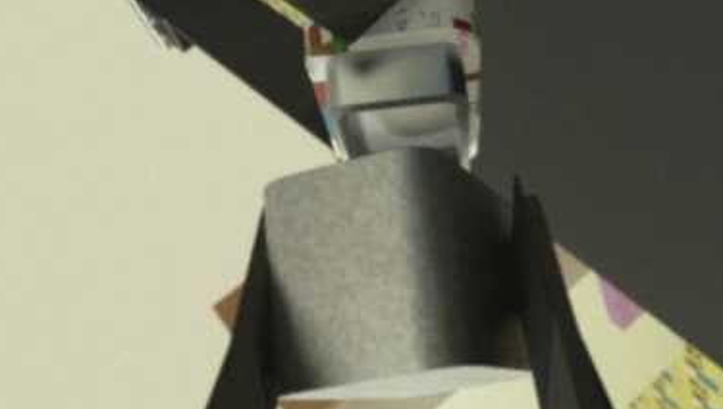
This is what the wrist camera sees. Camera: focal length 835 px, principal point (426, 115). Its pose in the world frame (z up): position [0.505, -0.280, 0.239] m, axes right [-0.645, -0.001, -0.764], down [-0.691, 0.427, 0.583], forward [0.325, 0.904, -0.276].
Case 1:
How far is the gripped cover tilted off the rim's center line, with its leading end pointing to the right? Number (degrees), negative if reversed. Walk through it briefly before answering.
Leading end at (404, 200)
30 mm back along its center line: (426, 366)
If it were straight, that would be at (419, 364)
The difference has a component of 6.2 px to the right
At about 5.82 px/mm, that's 6.2 / 5.82 = 1.1 mm
Its tail end leans asin(1.1 / 30) = 2° that way, so its leading end points to the left
=> -2
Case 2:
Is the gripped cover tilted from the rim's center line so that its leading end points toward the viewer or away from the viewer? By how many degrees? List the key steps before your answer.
Leading end at (404, 200)
30 mm back along its center line: (426, 366)
If it were straight, that would be at (419, 364)
The difference has a component of 4.0 px away from the viewer
At about 1.18 px/mm, that's 4.0 / 1.18 = 3.4 mm
Its tail end leans asin(3.4 / 30) = 7° that way, so its leading end points toward the viewer
=> 7° toward
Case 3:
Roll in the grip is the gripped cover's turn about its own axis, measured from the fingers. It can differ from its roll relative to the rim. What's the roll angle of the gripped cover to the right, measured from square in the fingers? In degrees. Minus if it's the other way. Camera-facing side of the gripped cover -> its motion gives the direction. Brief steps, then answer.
Across its leading end, its midline runs from (328, 218) to (484, 181)
Square in the fingers, that would run from (319, 211) to (487, 190)
So it's rolled about 22° to the left
=> -22
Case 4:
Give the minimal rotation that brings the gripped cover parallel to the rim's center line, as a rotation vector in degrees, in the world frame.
[4, 2, 5]
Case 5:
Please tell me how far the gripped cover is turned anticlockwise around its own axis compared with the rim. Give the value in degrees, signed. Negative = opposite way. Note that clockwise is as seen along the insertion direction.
19
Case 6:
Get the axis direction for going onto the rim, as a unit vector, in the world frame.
[0.82, 0.05, -0.57]
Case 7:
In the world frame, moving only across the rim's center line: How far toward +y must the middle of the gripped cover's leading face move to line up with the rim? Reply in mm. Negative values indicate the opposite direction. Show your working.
Move to the right ≈ 1.2 mm, along [-0.57, -0.01, -0.82]
Move away from the viewer ≈ 8.5 mm, along [-0.05, 1.00, 0.02]
y: 1.2 × -0.01 + 8.5 × 1.0 = 8.5 mm
=> 8.5
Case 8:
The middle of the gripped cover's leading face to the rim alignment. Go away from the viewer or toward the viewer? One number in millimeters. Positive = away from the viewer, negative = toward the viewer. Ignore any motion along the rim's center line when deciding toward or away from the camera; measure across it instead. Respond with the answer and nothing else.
8.5
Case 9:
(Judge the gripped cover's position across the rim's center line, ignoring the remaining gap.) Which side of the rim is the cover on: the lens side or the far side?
the lens side
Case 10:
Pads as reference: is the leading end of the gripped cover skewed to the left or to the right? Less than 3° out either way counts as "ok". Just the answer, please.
left
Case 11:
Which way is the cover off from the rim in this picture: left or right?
left
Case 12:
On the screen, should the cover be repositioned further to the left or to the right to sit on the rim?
It should be repositioned further to the right.
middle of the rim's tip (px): (406, 161)
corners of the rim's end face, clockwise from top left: (323, 107), (468, 91), (469, 201), (359, 214)
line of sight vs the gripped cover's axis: 74°
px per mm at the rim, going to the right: 4.9
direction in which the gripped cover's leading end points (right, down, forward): [-0.14, -0.92, 0.36]
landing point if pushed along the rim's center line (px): (398, 143)
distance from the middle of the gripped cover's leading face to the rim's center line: 8.6 mm
